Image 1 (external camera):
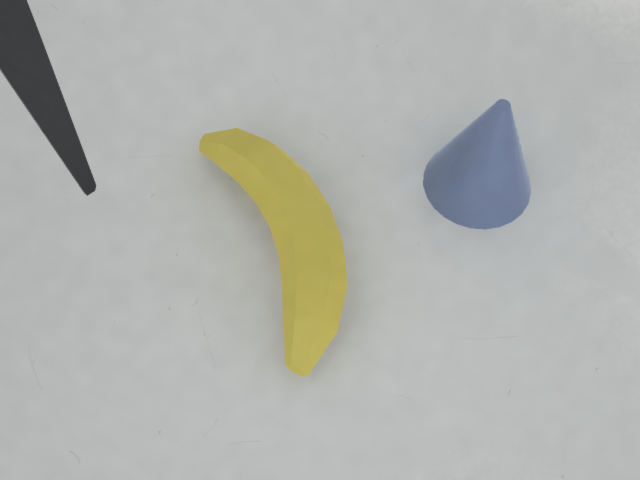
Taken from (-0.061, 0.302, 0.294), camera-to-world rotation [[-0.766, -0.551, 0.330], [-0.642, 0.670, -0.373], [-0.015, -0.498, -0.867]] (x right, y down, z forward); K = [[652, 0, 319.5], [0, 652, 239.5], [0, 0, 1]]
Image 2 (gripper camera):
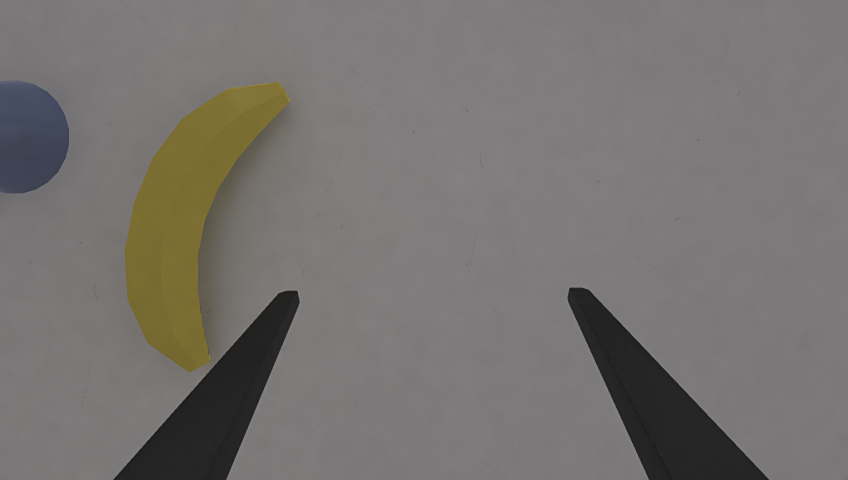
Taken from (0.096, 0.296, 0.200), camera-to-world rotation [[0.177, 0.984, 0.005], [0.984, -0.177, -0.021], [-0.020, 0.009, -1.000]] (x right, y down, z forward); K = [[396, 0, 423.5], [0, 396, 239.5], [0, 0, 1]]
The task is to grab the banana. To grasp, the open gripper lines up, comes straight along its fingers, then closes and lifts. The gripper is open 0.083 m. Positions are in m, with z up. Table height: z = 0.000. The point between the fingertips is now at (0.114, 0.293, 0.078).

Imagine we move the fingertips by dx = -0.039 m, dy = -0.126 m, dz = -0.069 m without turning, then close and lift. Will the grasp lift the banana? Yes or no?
Yes

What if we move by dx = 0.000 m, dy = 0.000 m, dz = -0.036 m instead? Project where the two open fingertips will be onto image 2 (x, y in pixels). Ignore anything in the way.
(328, 282) and (537, 280)

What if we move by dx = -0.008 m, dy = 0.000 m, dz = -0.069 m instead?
(343, 257) and (515, 255)

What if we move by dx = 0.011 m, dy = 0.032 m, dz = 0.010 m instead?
(404, 321) and (701, 318)

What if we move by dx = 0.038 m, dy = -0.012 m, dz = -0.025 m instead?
(308, 391) and (531, 389)

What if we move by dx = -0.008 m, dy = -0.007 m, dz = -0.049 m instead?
(316, 265) and (508, 262)

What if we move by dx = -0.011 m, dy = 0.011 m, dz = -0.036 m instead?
(351, 250) and (560, 247)

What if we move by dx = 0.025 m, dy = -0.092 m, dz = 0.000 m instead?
(26, 424) and (288, 422)

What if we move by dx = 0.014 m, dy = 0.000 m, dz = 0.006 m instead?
(301, 347) and (583, 344)
